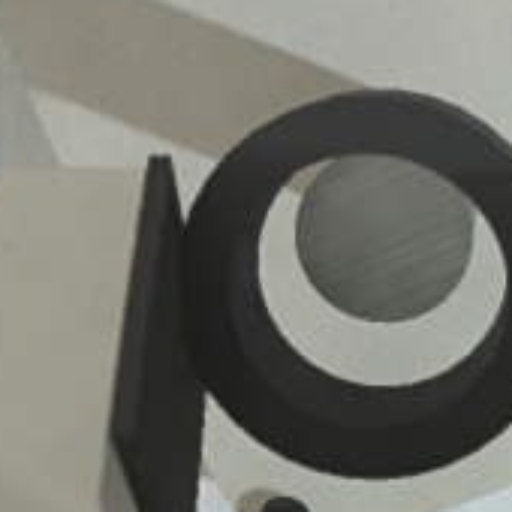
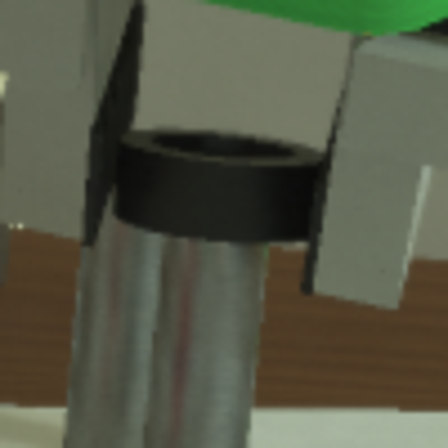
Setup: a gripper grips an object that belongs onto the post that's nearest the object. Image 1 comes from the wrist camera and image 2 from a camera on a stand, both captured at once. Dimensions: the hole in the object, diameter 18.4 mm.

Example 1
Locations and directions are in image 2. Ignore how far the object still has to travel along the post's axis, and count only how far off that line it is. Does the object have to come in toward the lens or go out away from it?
out
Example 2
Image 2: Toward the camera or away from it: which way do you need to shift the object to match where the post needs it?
Away
